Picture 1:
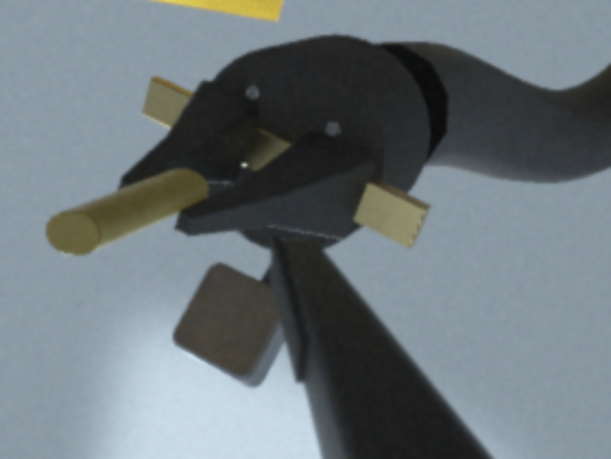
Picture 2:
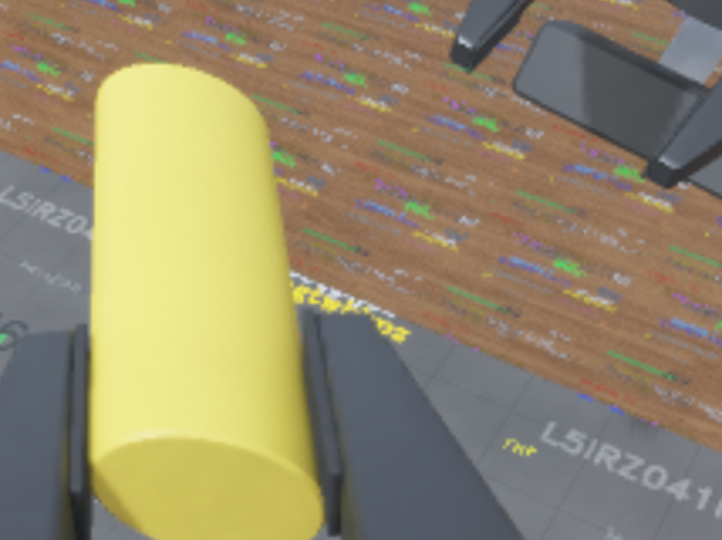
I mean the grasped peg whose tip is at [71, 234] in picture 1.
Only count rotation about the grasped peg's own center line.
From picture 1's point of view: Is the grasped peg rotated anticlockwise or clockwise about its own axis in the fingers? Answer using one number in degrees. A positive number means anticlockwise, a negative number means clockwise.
+30
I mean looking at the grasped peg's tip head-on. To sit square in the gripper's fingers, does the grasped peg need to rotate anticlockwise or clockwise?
clockwise
